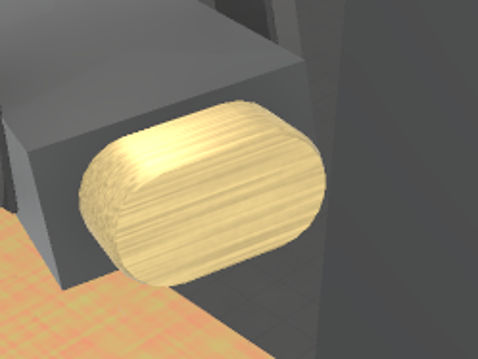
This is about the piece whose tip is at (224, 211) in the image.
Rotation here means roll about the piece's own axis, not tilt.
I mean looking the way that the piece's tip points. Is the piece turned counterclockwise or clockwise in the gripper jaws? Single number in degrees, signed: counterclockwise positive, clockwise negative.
-8
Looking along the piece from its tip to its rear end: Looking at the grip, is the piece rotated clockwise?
no
